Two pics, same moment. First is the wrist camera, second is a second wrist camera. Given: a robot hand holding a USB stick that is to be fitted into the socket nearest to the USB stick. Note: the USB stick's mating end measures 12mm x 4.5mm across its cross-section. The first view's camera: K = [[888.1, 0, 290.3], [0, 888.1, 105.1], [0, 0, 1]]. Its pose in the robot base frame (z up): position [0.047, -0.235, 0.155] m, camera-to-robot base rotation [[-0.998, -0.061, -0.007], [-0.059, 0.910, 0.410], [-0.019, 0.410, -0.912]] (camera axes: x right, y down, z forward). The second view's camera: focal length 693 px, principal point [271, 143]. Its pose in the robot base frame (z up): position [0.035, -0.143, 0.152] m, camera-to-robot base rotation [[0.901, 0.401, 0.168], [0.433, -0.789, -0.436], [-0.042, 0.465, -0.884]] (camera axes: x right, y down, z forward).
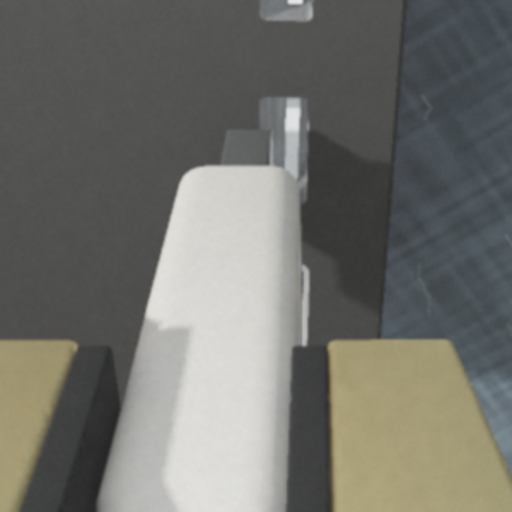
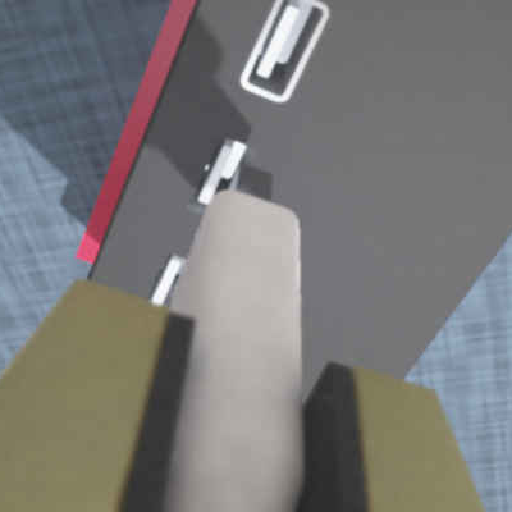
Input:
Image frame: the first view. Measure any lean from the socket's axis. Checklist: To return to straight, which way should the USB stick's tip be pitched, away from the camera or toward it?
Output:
The tip should be pitched 2° away from the camera.
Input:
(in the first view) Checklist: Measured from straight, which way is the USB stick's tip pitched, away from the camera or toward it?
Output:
The tip is pitched 2° toward the camera.
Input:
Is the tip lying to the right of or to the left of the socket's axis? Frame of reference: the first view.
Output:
left
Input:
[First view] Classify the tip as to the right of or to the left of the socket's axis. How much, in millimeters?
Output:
3 mm left
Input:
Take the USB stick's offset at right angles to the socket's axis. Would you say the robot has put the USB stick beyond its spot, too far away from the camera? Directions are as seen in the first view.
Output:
Yes
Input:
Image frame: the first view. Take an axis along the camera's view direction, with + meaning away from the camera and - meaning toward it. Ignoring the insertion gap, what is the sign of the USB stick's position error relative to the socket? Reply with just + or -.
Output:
+
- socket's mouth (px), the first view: [283, 152]
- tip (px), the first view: [252, 180]
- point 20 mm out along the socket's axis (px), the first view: [277, 258]
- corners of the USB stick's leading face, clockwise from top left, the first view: [226, 128], [272, 128], [276, 229], [233, 230]
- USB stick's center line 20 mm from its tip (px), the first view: [236, 307]
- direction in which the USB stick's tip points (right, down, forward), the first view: [0.02, -0.44, 0.90]
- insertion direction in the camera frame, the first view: [0.02, -0.41, 0.91]
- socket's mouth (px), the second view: [221, 180]
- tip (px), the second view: [240, 204]
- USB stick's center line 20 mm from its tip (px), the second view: [228, 303]
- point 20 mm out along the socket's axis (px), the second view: [202, 272]
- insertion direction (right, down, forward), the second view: [0.04, -0.47, 0.88]
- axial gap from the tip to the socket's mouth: 5 mm
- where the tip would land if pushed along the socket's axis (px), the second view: [243, 184]
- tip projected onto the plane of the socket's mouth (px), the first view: [255, 157]
